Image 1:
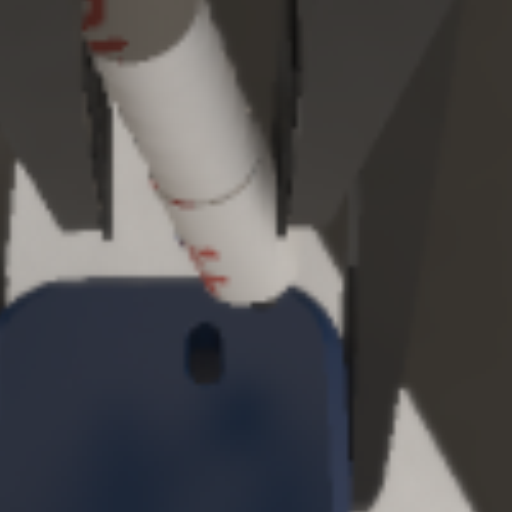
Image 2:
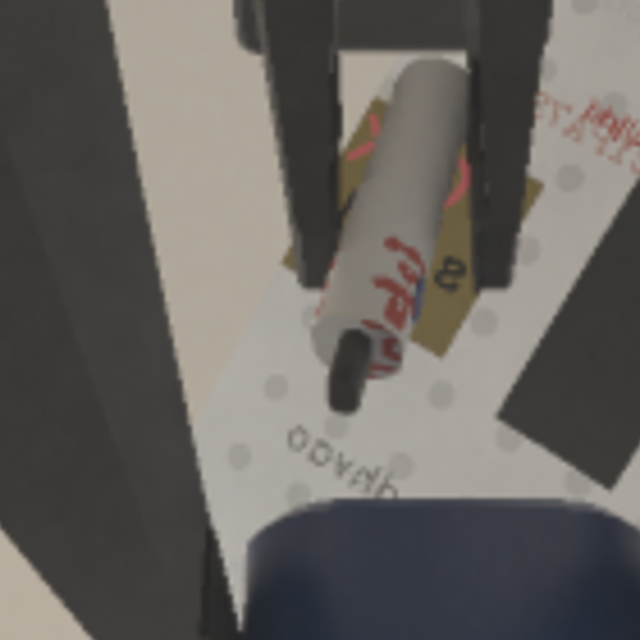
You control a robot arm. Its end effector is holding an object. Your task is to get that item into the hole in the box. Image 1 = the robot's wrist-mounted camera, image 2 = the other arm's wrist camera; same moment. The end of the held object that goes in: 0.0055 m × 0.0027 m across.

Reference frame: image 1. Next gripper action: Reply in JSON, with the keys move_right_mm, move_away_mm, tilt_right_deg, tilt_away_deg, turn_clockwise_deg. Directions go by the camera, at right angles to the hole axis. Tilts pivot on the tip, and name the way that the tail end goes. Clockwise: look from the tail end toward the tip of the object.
{"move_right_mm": -4.6, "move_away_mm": -0.6, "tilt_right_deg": 13, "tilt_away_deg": 1, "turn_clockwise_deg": -1}
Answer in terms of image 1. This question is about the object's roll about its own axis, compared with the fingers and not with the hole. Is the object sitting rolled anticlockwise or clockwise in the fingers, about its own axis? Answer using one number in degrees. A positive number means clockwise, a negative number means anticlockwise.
1
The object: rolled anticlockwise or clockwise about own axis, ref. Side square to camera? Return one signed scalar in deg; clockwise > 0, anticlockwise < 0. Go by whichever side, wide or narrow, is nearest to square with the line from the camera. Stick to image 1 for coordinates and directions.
22
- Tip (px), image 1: (263, 279)
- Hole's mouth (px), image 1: (204, 352)
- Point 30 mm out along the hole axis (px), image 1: (204, 177)
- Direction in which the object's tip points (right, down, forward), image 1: [0.21, 0.38, 0.90]
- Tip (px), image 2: (342, 397)
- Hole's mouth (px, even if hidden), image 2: (400, 537)
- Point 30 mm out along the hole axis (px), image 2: (397, 241)
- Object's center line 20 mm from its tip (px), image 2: (396, 217)
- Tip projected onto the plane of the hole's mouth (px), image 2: (341, 535)
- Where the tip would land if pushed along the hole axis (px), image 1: (258, 347)
